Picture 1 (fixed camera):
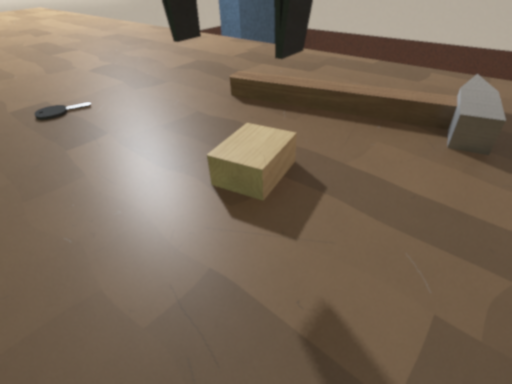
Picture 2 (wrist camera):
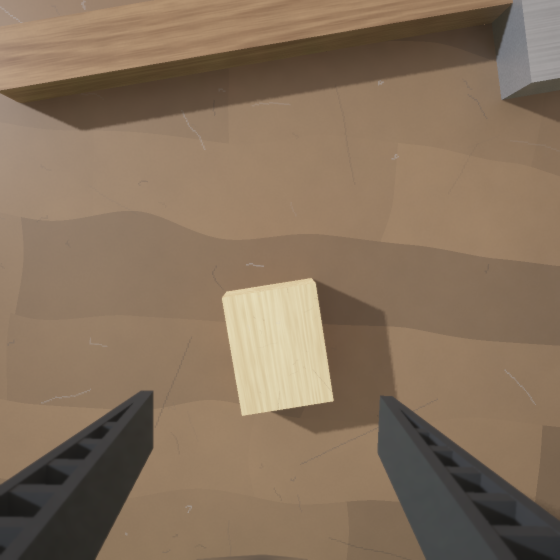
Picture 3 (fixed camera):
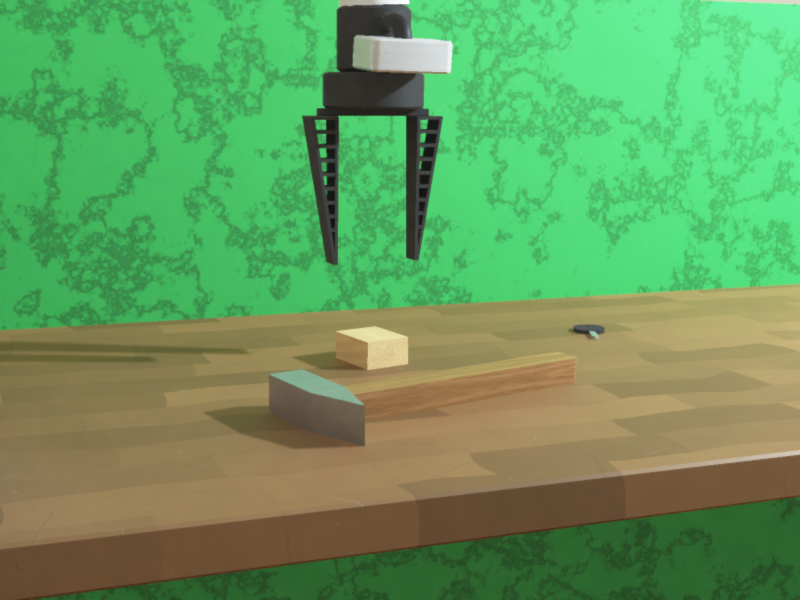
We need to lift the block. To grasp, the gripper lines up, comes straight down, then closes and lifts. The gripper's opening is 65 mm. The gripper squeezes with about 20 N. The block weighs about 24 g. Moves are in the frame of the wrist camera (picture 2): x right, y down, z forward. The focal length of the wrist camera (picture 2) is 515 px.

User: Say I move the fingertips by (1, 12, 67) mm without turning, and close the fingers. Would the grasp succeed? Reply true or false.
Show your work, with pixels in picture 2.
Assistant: Open fingertips: (195, 404) and (350, 407)
Their height above the table: 13 mm
Way in: clear.
The fingers overlap it by 9 mm from their tips.
Width at the pads: 37 mm
Once gripped, the pads press on it head-on.
Weight: about 24 g
Center of mass: (278, 344), 22 mm horizontally from the middle of where it's gripped
The pads can hold that.
Answer: true
